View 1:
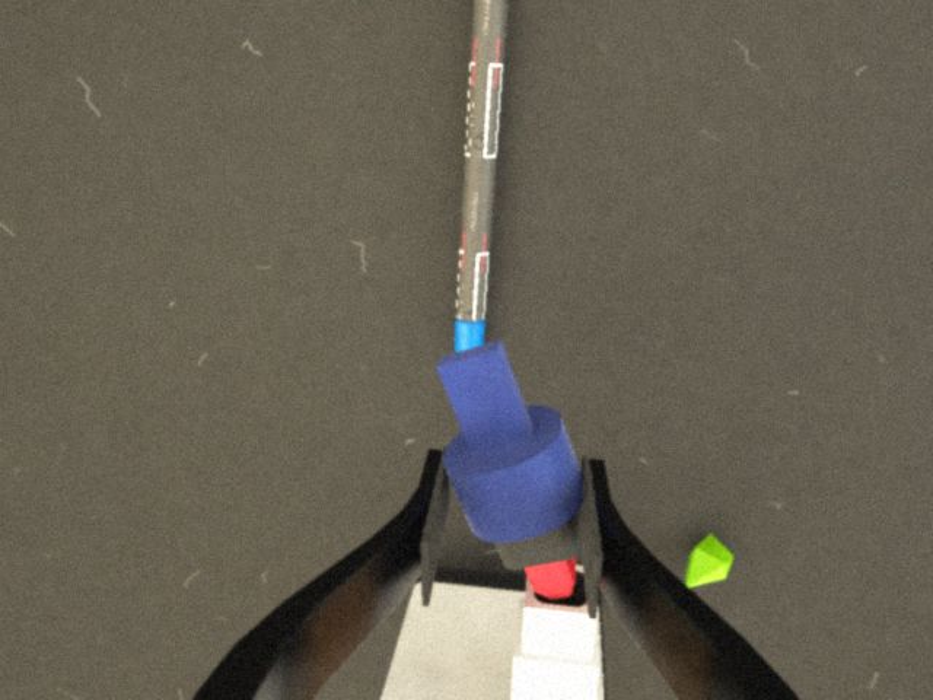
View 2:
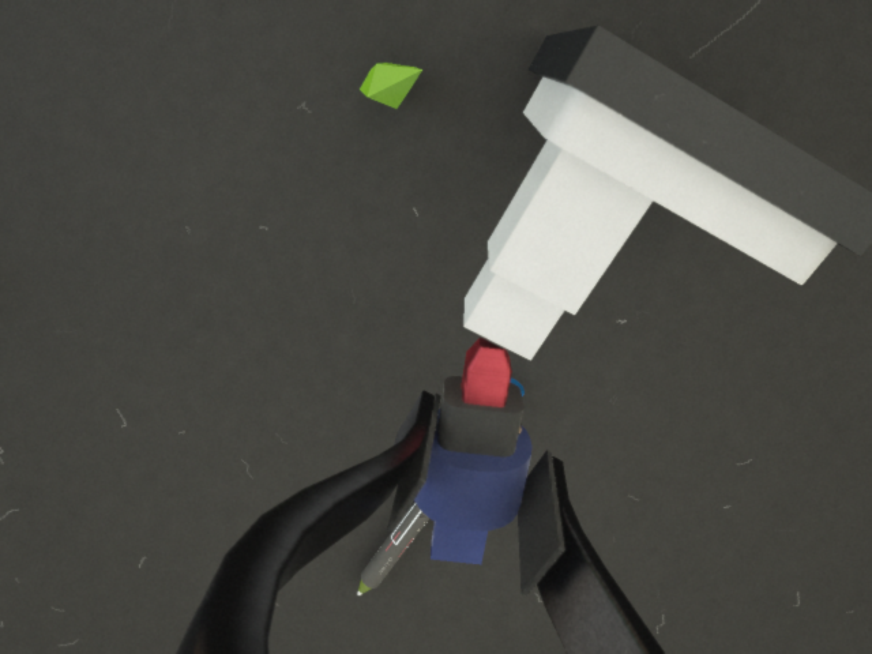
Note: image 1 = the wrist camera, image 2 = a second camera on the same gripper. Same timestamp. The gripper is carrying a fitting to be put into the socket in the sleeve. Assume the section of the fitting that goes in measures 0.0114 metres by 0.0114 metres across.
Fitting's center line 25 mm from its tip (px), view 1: (531, 513)
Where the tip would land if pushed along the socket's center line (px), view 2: (497, 334)
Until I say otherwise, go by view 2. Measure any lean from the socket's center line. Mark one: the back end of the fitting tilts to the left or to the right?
right
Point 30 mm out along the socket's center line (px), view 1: (568, 494)
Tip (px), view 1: (560, 589)
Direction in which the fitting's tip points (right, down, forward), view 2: [0.11, -0.90, -0.42]
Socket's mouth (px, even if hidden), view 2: (496, 328)
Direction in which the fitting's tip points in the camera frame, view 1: [0.35, 0.89, 0.31]
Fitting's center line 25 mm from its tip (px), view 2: (477, 426)
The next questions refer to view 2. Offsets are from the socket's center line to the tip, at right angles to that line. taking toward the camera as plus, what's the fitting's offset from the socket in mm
+3.9 mm
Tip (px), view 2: (491, 343)
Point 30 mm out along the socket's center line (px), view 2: (441, 415)
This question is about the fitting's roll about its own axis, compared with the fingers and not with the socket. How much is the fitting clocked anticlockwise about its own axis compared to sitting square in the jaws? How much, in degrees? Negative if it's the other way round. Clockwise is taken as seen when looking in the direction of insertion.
-4.7
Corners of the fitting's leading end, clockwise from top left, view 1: (550, 583), (572, 579), (571, 595), (548, 599)
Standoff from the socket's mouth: 2.7 mm
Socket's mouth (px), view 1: (560, 586)
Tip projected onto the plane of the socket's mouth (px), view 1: (559, 597)
